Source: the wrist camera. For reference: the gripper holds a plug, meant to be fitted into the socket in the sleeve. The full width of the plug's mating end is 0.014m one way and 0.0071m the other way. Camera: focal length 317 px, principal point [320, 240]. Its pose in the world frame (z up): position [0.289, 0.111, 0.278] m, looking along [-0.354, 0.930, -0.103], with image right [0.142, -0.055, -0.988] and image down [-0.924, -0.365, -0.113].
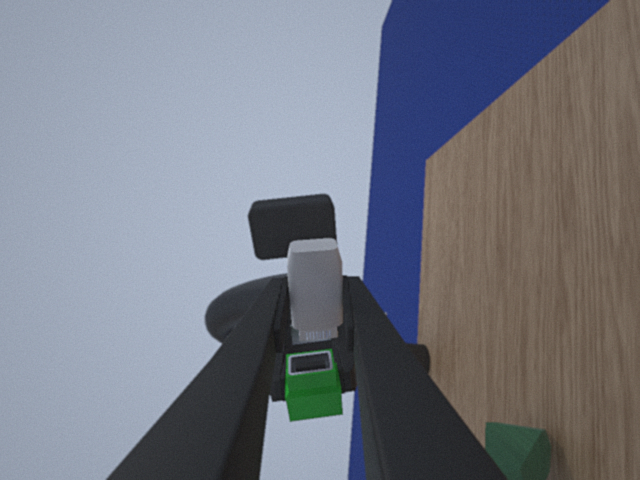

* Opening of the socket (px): [310, 362]
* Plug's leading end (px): [317, 333]
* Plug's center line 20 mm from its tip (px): [315, 289]
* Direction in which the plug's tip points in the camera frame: [0.03, 0.90, 0.43]
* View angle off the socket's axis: 43°
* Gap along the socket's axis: 0.0083 m
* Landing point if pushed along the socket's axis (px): [319, 349]

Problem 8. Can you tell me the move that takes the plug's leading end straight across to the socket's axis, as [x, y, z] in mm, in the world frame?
[-1.3, -6.1, 3.7]

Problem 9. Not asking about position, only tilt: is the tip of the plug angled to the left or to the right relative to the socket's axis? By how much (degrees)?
3° left

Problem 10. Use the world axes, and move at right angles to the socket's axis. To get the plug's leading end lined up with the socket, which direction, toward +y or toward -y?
-y

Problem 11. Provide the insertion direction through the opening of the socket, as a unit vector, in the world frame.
[-0.97, 0.07, -0.23]

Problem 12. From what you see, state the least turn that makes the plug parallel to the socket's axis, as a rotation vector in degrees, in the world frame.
[0, -3, 0]

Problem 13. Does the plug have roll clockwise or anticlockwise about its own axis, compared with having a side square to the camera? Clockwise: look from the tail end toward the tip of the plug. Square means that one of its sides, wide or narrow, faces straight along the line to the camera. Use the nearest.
Anticlockwise

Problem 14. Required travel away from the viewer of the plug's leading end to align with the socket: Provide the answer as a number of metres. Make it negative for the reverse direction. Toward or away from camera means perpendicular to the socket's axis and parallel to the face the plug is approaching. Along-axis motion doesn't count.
-0.0059

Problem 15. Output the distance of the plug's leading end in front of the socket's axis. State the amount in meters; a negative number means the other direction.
-0.0059

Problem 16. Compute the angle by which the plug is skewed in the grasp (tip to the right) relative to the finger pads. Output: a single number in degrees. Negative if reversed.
0

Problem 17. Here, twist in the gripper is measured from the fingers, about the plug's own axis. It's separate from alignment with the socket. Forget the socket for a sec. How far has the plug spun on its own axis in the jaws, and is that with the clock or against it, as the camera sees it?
6 degrees against the clock

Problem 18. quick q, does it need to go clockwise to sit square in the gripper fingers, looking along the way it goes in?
yes

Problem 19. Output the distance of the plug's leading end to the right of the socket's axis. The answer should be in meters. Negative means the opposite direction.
0.0042

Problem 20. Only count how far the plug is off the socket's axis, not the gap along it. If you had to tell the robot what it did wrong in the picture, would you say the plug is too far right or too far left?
I'd say it's too far right.
